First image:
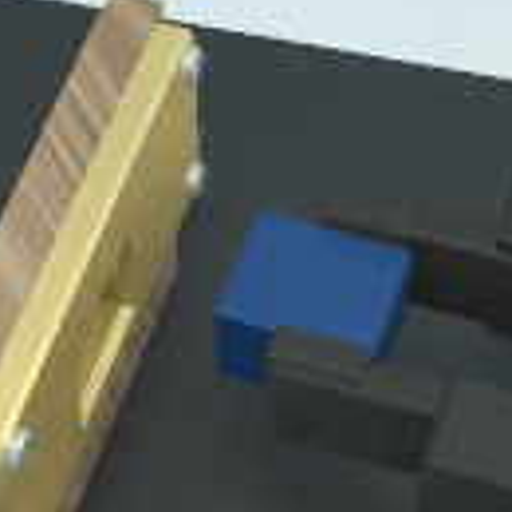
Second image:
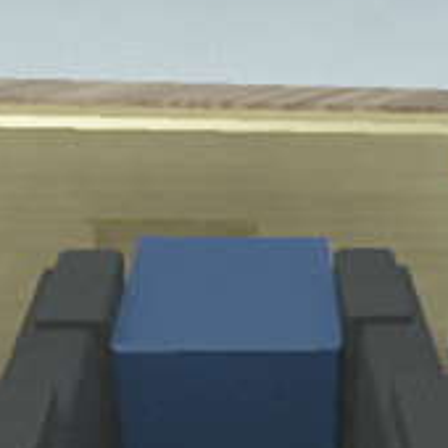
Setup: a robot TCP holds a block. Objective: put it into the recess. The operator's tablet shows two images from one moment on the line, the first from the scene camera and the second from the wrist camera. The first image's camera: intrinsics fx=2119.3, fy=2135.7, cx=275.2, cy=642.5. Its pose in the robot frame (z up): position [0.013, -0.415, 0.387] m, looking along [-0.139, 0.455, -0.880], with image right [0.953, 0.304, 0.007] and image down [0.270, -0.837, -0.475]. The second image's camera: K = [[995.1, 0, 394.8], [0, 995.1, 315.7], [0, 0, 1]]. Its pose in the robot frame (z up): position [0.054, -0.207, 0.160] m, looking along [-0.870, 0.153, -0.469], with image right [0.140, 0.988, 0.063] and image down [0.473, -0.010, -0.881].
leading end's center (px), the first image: (237, 291)
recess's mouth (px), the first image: (106, 331)
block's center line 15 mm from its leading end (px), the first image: (322, 315)
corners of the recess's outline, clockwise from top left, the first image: (126, 247), (131, 308), (86, 413), (78, 355)
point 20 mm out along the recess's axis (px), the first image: (217, 361)
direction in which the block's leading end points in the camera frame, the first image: [-0.95, -0.29, 0.15]
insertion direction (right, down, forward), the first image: [-0.95, -0.27, 0.14]
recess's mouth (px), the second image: (178, 283)
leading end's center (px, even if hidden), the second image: (235, 293)
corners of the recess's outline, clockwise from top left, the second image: (91, 231), (258, 231), (258, 332), (100, 334)
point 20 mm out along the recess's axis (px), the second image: (170, 352)
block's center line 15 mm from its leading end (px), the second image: (232, 353)
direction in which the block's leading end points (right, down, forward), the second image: [-0.12, -0.47, 0.87]
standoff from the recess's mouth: 20.8 mm
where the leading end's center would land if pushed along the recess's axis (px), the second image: (235, 227)
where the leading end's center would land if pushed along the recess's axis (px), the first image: (119, 260)
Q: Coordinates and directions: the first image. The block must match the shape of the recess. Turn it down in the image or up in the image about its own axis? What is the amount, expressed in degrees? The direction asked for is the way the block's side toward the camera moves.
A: 0 degrees
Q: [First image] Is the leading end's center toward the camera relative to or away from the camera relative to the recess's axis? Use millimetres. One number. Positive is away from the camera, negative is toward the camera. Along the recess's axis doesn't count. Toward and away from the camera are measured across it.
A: -2.5
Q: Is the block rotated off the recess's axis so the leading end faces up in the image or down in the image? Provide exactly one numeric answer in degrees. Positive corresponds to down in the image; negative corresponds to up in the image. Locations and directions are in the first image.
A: -1
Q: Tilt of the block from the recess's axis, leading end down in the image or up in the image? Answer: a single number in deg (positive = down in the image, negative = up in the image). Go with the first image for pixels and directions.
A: -1
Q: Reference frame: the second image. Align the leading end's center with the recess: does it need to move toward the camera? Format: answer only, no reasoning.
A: no
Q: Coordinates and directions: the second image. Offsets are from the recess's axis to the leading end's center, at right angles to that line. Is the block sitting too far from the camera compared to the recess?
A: No
